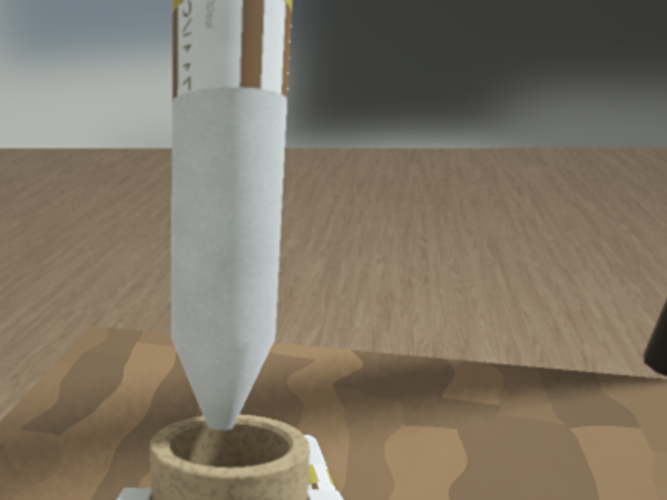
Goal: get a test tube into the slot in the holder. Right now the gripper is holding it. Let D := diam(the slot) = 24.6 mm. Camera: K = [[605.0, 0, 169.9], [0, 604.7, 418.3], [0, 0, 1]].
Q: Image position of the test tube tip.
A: (220, 426)
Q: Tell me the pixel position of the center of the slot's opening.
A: (228, 440)
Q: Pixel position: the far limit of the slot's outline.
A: (228, 420)
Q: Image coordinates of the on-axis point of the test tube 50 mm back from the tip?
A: (226, 177)
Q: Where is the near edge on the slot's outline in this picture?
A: (229, 466)
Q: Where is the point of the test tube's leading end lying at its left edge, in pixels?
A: (207, 426)
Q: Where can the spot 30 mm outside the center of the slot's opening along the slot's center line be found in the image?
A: (229, 293)
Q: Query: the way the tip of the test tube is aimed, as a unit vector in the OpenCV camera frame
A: [0.00, 0.97, 0.26]
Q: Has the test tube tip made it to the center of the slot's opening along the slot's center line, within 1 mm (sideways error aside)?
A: yes
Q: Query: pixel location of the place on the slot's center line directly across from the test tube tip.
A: (228, 437)
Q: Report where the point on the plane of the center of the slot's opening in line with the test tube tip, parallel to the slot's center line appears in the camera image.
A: (220, 430)
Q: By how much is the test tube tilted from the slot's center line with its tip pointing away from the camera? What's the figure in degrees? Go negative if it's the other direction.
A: -5
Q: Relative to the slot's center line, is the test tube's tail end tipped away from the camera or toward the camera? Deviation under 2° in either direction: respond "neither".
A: away
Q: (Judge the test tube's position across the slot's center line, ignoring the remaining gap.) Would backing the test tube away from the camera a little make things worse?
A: Yes
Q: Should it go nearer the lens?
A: Yes
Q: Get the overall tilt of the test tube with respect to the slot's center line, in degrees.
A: 6°
